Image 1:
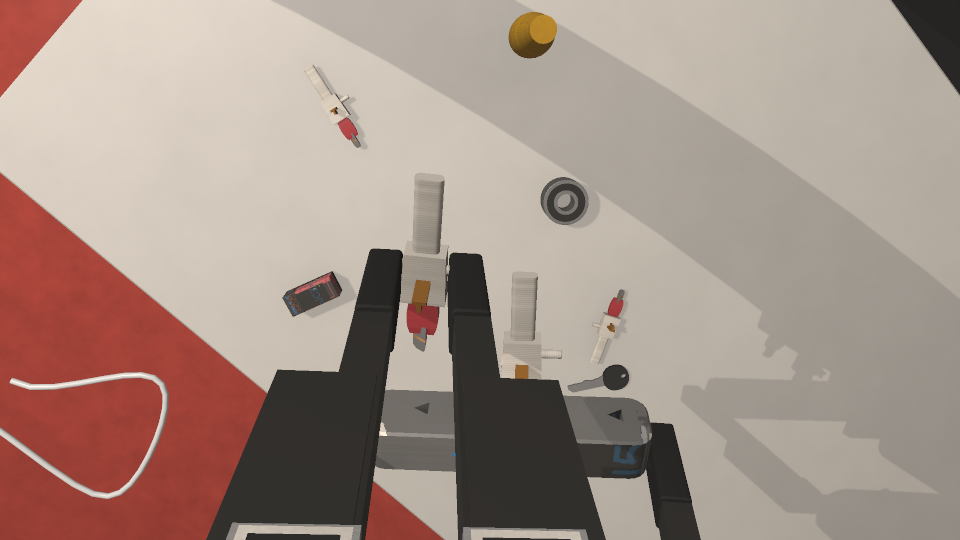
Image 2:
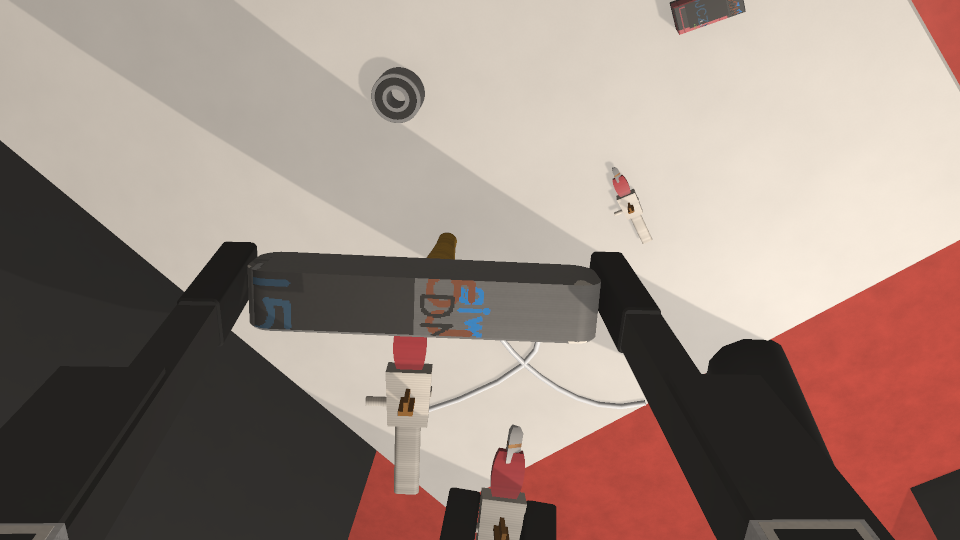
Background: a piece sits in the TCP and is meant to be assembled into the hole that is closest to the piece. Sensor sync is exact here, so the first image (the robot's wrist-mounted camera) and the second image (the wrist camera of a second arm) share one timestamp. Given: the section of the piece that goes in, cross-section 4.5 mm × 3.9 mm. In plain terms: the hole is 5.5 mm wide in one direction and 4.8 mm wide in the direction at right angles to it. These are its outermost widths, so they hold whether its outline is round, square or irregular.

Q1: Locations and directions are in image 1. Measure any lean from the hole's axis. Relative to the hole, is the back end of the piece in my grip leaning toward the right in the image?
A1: Yes

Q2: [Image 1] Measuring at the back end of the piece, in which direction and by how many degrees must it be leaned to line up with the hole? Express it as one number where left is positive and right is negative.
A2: +5°

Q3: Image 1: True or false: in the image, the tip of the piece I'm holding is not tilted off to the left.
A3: False

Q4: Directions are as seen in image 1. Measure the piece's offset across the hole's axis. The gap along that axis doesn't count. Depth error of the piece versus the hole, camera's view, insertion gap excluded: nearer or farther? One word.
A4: nearer

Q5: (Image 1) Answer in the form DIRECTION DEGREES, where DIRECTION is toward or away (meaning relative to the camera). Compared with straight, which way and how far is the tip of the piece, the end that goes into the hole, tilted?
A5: away 7

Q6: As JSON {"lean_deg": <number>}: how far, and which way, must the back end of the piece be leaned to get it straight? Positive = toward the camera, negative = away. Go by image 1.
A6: {"lean_deg": -7}
